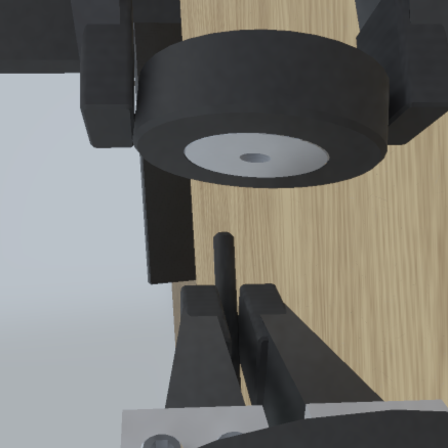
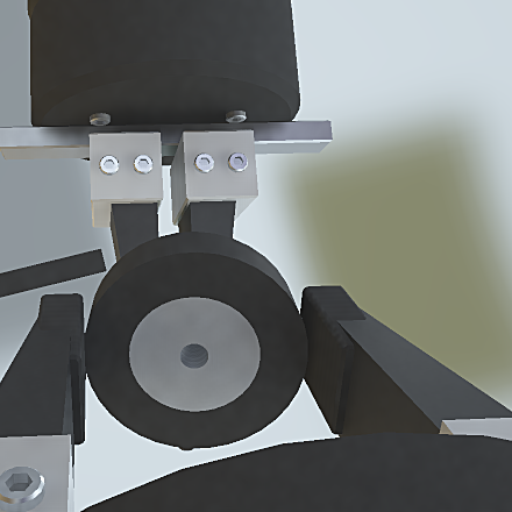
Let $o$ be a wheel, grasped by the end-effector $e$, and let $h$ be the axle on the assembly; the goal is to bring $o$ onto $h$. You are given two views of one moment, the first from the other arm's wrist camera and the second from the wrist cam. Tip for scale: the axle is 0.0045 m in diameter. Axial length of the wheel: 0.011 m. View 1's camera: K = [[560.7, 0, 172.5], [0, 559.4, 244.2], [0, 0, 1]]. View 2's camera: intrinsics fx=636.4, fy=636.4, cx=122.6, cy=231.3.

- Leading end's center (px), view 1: [255, 158]
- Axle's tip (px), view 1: [223, 232]
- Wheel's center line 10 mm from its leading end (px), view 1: [259, 97]
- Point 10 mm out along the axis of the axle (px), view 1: [221, 187]
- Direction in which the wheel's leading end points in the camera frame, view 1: [-0.09, 0.99, -0.14]
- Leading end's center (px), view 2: [192, 326]
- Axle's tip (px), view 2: [188, 445]
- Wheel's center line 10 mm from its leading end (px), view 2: [194, 353]
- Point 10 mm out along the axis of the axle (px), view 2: [194, 479]
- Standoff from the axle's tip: 5.4 mm
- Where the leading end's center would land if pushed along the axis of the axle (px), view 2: [188, 312]
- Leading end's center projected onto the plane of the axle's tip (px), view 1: [257, 191]
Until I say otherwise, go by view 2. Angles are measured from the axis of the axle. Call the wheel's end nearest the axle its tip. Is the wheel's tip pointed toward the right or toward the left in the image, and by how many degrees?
Toward the right, 6°
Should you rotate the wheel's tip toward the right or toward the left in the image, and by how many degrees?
Toward the left, 6°
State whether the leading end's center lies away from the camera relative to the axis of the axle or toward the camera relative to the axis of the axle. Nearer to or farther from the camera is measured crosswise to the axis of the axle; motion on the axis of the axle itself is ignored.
Toward
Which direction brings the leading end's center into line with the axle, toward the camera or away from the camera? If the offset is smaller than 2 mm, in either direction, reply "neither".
Away
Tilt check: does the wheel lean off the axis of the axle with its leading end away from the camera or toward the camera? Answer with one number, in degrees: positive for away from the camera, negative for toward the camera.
+4
